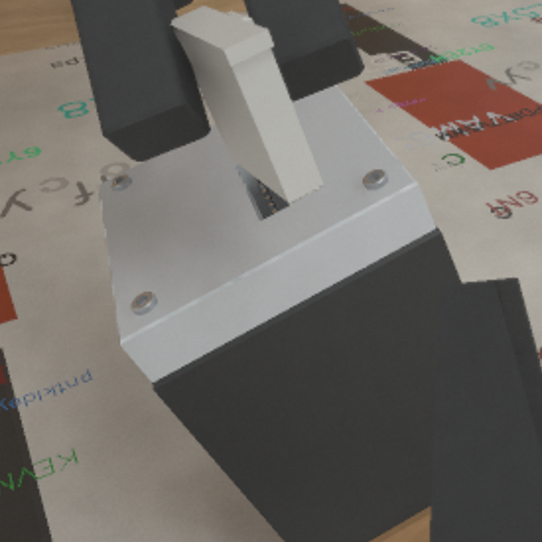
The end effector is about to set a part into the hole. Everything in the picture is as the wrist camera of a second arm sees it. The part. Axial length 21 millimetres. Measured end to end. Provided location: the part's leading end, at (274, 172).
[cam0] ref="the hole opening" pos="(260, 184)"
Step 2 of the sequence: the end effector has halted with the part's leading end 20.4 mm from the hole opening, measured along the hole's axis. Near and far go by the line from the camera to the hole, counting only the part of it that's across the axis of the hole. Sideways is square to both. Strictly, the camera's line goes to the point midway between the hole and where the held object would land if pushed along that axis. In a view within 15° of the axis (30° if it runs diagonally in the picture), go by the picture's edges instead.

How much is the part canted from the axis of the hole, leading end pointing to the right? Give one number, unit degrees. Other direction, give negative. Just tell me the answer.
-5
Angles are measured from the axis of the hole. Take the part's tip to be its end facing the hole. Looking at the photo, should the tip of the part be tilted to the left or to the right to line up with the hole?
To the right.
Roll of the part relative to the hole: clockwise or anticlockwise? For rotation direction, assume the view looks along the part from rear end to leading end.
Anticlockwise
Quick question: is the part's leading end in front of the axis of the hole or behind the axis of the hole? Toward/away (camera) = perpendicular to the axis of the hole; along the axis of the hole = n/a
In front
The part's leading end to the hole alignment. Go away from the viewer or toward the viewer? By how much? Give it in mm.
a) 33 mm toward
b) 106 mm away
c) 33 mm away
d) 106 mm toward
c
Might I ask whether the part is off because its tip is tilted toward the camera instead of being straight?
Yes
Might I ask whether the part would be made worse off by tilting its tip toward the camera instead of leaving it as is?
Yes
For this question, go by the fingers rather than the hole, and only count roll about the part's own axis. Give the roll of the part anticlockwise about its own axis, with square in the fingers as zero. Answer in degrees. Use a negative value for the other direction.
23
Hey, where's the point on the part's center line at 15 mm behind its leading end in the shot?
(231, 70)
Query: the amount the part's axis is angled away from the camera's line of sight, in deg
65
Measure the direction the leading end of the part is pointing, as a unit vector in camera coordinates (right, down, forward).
[0.27, 0.80, 0.53]
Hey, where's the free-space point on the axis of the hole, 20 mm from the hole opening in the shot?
(209, 94)
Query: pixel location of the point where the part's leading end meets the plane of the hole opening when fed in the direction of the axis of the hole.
(331, 276)
